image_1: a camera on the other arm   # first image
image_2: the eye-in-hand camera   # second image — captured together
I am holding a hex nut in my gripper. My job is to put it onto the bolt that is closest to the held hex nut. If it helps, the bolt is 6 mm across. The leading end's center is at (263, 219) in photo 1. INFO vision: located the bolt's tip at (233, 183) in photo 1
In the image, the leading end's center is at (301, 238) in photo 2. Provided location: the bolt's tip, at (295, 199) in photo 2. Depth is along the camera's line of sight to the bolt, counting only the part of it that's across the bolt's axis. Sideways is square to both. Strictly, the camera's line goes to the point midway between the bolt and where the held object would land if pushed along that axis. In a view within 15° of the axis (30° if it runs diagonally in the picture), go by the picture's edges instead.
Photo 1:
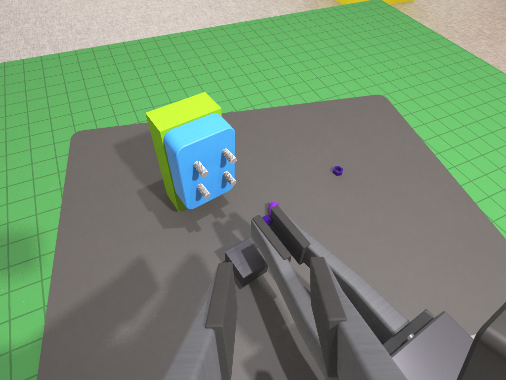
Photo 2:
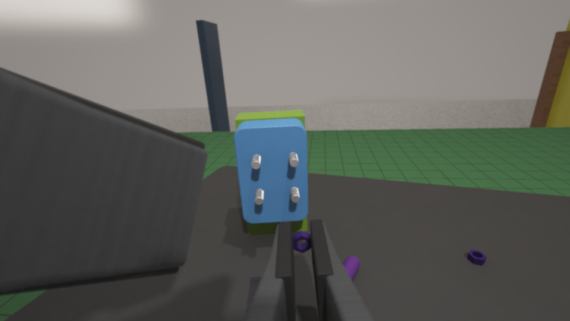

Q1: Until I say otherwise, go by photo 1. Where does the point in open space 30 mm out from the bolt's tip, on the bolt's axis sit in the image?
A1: (254, 207)
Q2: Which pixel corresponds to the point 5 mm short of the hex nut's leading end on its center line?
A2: (267, 223)
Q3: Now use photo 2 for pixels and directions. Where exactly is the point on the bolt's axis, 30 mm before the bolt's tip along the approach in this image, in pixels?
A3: (299, 224)
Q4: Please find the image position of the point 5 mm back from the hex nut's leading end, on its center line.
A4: (302, 244)
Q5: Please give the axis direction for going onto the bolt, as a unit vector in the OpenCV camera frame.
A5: [-0.04, -0.36, 0.93]
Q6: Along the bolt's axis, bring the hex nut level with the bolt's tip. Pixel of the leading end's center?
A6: (295, 200)
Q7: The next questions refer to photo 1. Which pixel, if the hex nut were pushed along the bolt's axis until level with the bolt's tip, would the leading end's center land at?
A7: (233, 183)
